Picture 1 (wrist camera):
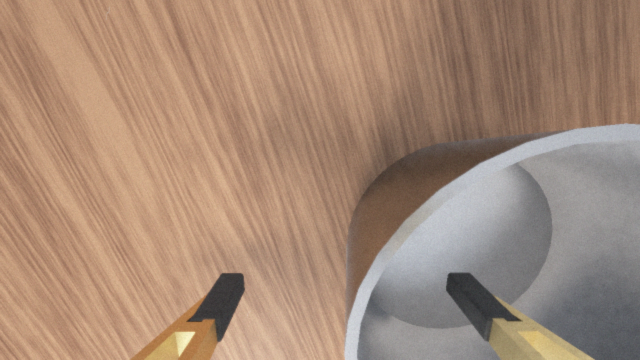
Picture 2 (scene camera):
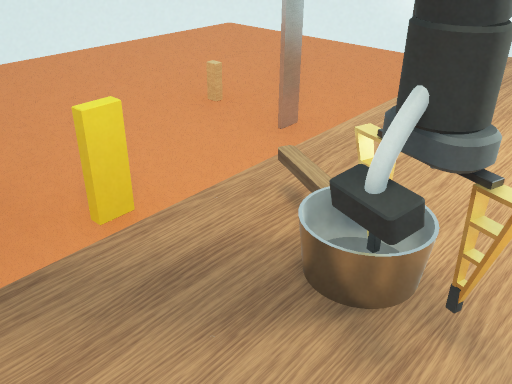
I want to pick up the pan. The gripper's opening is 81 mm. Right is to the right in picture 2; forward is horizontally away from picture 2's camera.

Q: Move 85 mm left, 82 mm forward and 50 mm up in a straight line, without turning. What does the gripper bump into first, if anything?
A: The pan
